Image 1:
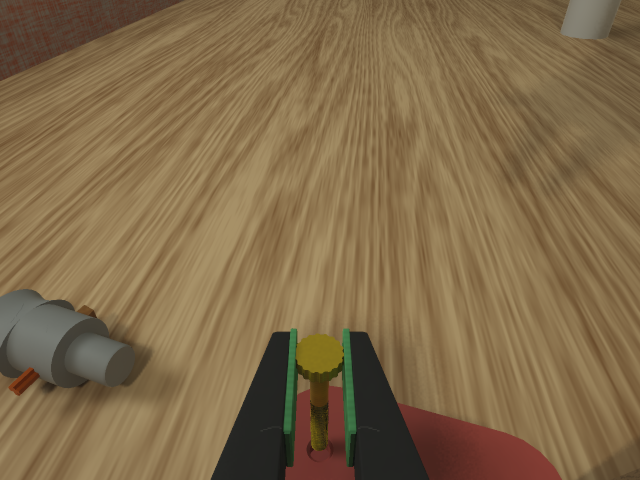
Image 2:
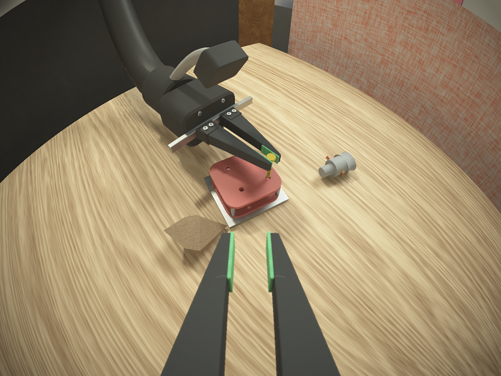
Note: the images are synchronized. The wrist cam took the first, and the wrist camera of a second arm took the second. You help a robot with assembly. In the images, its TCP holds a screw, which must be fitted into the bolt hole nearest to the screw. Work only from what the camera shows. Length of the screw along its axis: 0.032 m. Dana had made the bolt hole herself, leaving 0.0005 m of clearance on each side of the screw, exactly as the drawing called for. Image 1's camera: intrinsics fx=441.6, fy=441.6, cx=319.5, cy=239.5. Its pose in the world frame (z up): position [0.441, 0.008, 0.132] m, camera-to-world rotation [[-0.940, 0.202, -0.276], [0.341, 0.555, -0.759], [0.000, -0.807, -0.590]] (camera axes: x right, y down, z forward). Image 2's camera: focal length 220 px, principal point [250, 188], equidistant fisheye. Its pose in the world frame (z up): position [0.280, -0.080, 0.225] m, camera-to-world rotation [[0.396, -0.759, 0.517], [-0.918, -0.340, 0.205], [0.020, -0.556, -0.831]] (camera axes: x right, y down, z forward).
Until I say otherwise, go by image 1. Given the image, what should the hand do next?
It's lined up and straight, so slide it straight in.
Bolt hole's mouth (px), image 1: [320, 449]
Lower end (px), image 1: [319, 443]
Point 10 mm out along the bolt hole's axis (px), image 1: [320, 425]
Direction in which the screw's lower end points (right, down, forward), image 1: [0.00, 0.81, 0.59]
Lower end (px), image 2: [268, 176]
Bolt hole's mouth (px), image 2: [268, 177]
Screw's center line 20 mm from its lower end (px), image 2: [270, 164]
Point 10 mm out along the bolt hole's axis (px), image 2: [268, 172]
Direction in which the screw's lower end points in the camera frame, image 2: [-0.02, 0.56, 0.83]
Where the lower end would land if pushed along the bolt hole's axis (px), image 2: [268, 177]
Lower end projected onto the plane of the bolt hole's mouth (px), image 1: [319, 448]
